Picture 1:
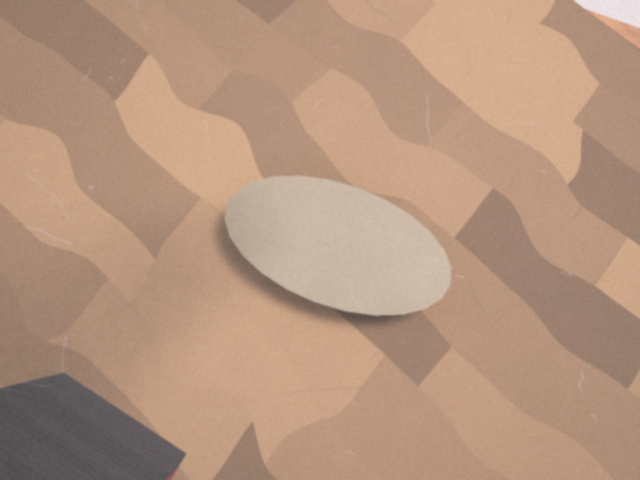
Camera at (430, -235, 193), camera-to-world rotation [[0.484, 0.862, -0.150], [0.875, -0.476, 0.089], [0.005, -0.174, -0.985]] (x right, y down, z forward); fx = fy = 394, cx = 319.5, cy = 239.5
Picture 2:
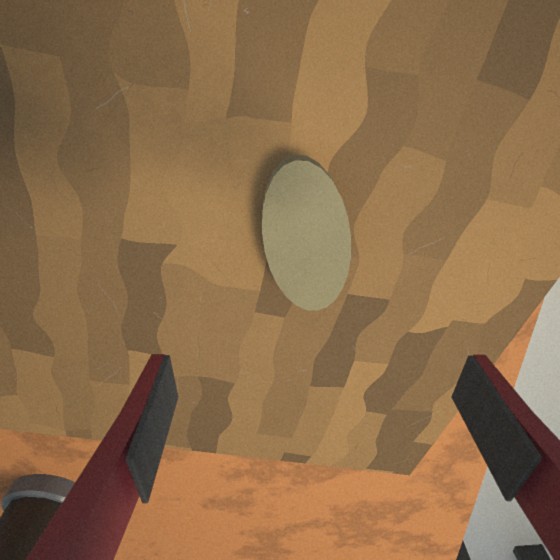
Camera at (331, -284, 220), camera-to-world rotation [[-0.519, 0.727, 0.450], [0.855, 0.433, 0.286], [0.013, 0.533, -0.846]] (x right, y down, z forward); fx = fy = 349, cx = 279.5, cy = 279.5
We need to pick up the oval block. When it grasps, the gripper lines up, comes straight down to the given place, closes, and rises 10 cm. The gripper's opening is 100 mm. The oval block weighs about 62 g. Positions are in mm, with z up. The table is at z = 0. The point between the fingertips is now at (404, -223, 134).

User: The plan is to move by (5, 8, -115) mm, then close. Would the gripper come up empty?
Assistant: Yes.

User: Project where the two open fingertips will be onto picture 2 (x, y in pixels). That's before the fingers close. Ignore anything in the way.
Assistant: (226, 246) and (382, 248)
